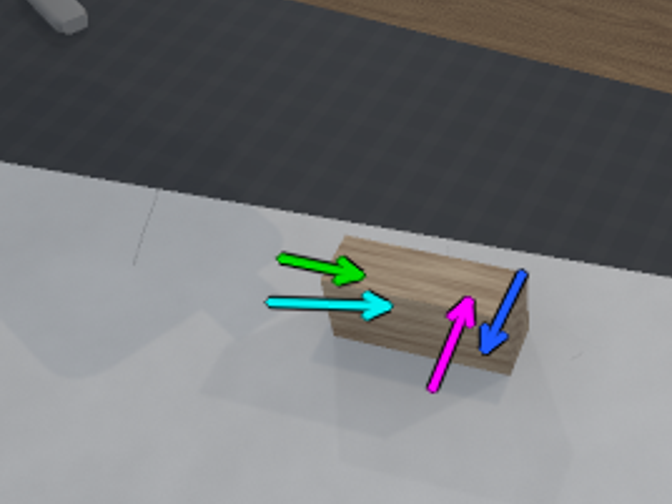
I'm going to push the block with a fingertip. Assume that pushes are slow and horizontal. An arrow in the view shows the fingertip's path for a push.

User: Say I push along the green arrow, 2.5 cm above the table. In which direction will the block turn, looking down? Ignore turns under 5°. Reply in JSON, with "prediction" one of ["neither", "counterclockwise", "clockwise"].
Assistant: {"prediction": "neither"}
